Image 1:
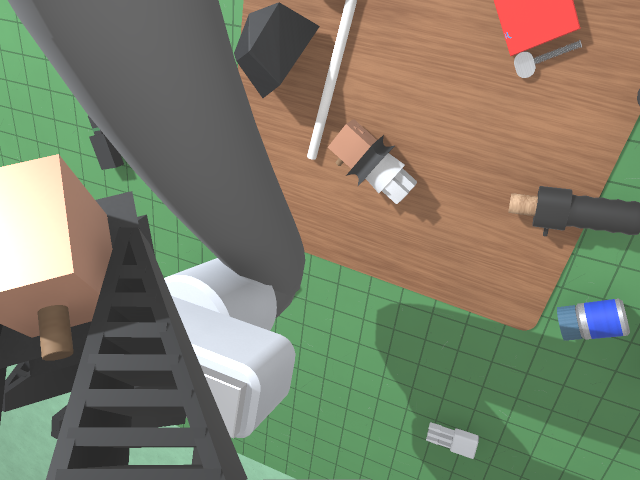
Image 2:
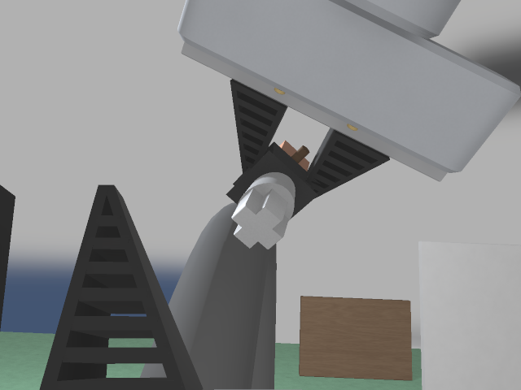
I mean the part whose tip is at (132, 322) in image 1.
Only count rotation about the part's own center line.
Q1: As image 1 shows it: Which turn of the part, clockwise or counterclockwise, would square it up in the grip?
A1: clockwise
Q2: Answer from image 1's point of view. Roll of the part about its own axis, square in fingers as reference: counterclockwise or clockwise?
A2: counterclockwise
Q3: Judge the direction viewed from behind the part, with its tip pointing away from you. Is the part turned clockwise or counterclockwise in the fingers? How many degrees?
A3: 17.2 deg counterclockwise
